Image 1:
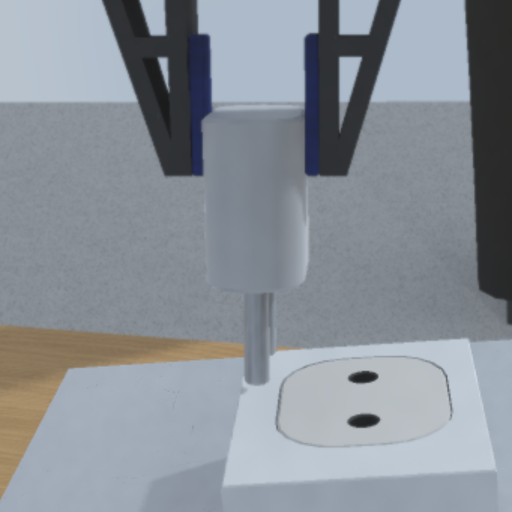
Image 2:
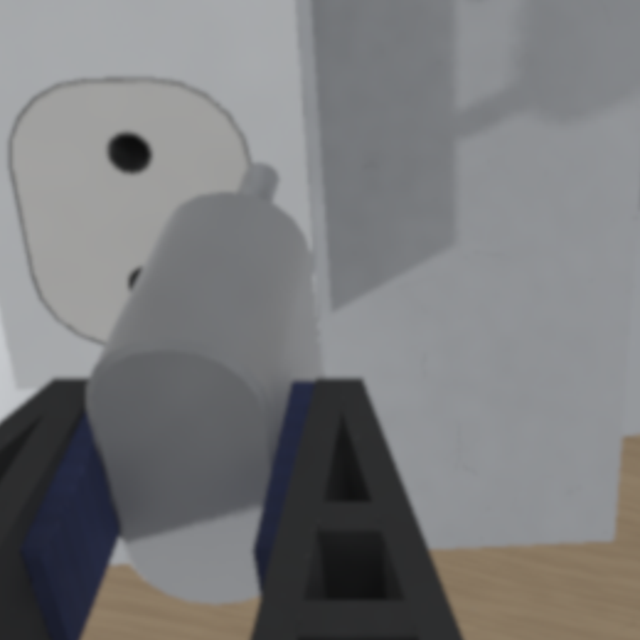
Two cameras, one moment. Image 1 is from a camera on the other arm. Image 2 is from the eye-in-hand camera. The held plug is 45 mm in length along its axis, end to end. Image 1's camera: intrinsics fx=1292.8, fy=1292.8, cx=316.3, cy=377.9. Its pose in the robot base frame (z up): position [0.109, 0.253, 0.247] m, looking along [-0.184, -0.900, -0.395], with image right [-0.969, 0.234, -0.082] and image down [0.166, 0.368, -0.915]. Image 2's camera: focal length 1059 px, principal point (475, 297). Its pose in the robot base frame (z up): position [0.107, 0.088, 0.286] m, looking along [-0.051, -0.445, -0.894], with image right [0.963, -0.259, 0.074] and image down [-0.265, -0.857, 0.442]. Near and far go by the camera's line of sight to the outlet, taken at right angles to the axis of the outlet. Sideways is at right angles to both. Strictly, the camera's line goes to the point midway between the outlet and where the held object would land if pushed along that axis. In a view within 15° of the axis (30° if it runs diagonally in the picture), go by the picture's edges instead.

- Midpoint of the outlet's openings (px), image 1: (363, 398)
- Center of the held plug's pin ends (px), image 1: (261, 368)
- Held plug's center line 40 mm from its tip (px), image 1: (257, 143)
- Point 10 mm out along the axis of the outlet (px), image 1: (359, 347)
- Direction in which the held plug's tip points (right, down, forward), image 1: [0.00, 0.96, 0.28]
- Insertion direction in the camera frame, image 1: [0.08, 0.91, 0.40]
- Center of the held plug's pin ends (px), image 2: (270, 242)
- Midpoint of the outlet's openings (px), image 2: (139, 220)
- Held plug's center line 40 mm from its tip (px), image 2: (204, 450)
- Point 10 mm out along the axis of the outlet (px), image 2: (122, 250)
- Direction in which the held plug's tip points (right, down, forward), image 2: [0.00, -0.56, 0.83]
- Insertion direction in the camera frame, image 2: [-0.07, -0.44, 0.89]
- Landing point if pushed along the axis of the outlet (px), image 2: (275, 221)
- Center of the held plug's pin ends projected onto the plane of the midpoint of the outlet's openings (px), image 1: (264, 402)

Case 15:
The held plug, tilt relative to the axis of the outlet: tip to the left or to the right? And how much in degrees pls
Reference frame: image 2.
Right, 1 deg

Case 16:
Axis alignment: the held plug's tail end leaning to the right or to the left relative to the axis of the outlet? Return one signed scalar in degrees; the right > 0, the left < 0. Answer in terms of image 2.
-1

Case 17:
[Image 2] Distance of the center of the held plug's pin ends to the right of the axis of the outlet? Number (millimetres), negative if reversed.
+16

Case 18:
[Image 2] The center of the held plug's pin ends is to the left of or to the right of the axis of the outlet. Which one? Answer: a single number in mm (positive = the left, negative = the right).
-16

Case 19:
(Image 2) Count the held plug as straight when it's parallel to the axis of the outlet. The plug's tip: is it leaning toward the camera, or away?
toward

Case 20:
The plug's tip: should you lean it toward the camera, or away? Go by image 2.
away

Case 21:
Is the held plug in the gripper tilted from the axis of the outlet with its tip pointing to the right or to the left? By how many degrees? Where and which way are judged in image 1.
Left, 5 deg

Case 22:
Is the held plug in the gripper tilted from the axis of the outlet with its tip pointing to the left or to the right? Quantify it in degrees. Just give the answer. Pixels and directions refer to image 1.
Left, 5 deg
